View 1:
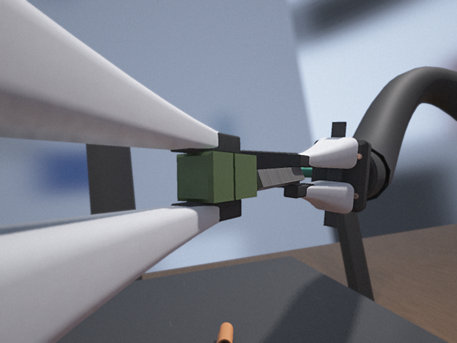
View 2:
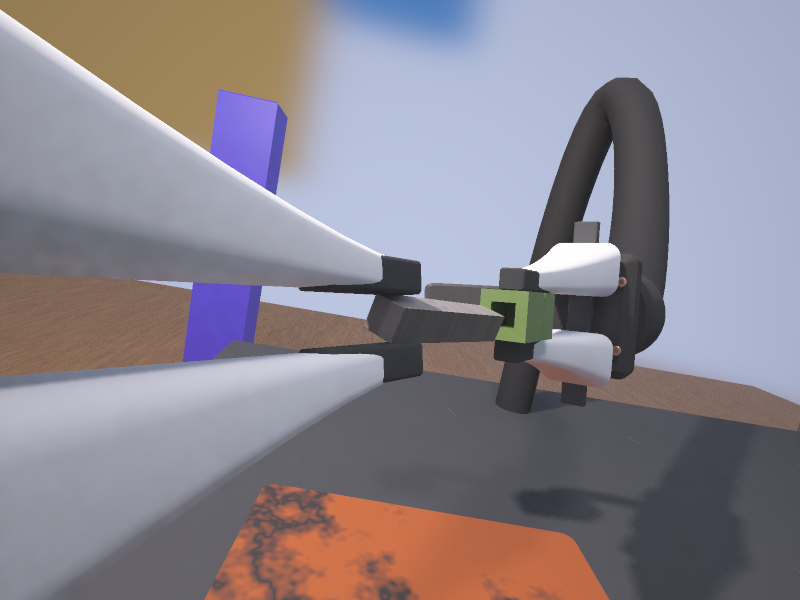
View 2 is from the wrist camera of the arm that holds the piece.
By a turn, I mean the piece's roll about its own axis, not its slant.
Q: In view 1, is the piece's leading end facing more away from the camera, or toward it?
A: toward
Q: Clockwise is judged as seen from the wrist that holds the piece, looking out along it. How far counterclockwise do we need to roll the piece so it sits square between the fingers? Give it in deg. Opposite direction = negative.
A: 26
